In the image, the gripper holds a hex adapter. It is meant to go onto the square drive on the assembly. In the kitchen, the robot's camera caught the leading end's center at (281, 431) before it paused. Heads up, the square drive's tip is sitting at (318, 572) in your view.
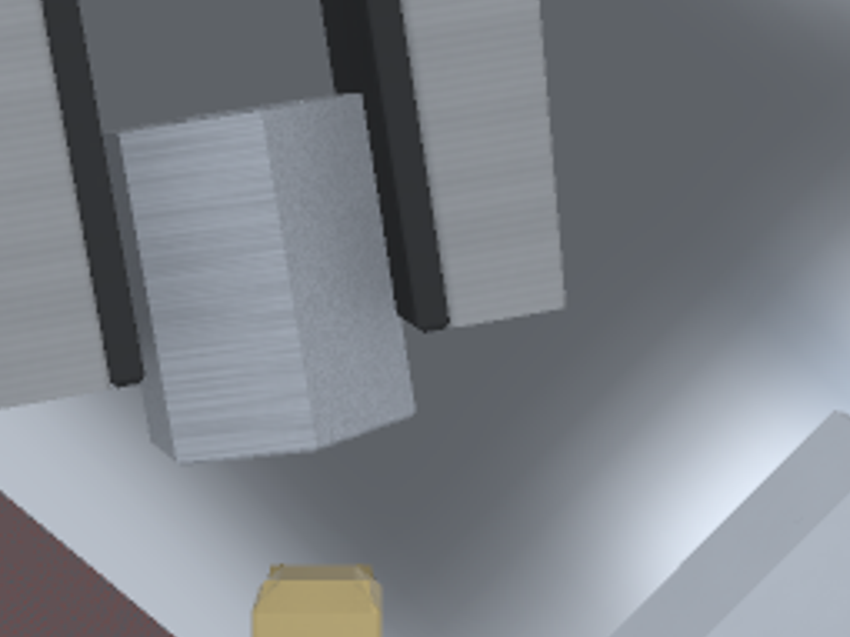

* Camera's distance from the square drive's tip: 15.1 cm
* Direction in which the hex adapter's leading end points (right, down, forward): [0.15, 0.98, 0.15]
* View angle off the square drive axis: 78.3°
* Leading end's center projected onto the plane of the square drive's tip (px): (282, 572)
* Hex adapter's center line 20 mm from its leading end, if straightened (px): (280, 161)
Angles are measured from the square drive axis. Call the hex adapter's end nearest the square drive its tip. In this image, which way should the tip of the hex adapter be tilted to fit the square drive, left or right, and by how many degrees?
Left, 9.1 degrees
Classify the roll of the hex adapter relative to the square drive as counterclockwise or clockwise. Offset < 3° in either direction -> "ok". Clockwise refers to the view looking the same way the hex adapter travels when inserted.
Clockwise
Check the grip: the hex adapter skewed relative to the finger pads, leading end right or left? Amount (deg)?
0.0°
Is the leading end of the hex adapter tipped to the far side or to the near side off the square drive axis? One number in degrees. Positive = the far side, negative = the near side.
2.9
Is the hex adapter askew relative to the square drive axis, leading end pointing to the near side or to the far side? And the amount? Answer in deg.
Far side, 2.9°
